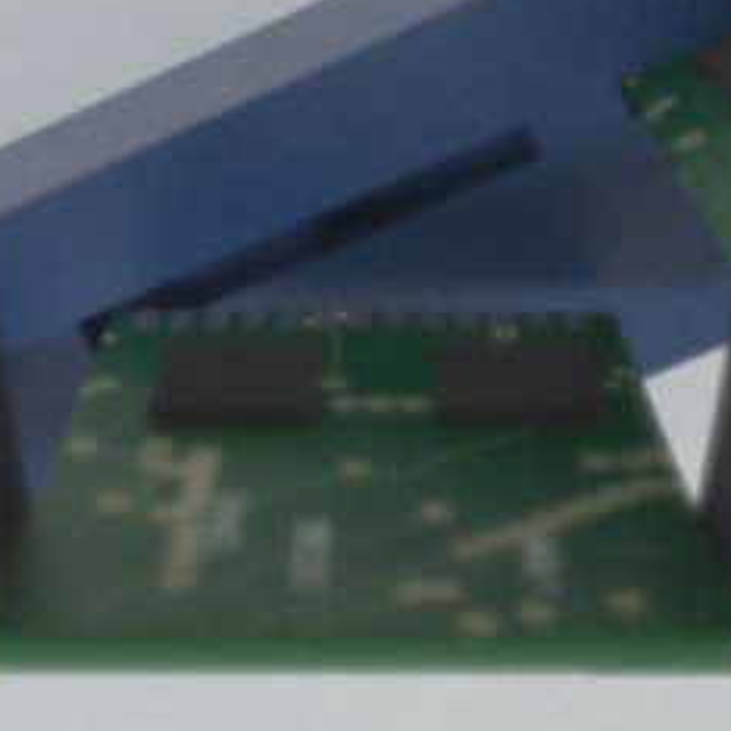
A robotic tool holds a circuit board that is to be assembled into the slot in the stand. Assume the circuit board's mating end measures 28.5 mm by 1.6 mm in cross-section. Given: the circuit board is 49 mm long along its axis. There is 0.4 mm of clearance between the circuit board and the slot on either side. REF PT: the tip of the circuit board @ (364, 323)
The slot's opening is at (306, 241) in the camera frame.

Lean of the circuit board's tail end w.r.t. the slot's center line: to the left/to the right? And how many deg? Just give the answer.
0°

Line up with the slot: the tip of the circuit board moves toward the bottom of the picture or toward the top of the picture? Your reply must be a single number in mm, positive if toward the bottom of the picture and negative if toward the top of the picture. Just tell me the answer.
-4

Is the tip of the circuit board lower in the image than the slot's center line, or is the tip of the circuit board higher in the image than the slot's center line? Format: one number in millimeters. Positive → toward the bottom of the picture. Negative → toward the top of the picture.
4

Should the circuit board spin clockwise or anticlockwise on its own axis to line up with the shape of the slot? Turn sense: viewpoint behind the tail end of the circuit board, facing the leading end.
Anticlockwise

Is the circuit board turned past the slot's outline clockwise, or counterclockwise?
clockwise

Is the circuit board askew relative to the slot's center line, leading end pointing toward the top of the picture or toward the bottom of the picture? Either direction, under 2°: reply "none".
none
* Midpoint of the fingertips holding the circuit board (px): (363, 605)
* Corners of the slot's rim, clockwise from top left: (75, 322), (527, 121), (542, 158), (93, 356)
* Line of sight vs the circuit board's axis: 15°

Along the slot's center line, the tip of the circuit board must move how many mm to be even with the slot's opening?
Hard to tell when looking along the axis: probably 2 to 17 mm. A side view would help.
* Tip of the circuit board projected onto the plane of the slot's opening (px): (364, 299)
